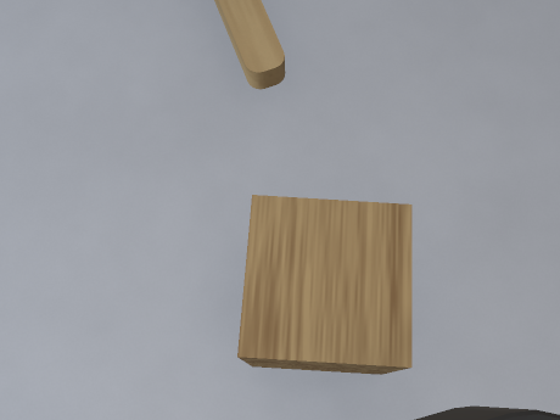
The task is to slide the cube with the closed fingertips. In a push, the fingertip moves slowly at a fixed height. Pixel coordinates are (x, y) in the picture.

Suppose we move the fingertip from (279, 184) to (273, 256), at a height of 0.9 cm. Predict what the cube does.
It slides, and turns counterclockwise by about 20° (seen from above).
